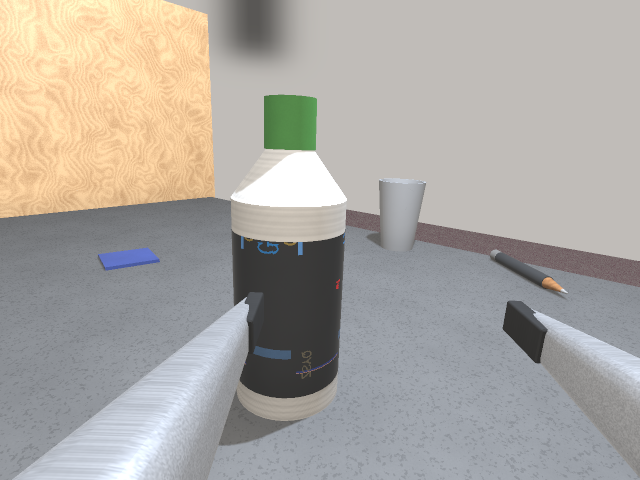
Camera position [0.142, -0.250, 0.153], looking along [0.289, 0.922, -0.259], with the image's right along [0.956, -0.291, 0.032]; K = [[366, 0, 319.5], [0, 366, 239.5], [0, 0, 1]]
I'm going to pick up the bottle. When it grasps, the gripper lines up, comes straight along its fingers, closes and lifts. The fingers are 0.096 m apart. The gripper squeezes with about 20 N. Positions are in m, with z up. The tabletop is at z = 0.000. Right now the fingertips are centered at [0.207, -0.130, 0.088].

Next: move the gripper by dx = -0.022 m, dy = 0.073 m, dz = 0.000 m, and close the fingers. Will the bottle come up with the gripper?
Yes.
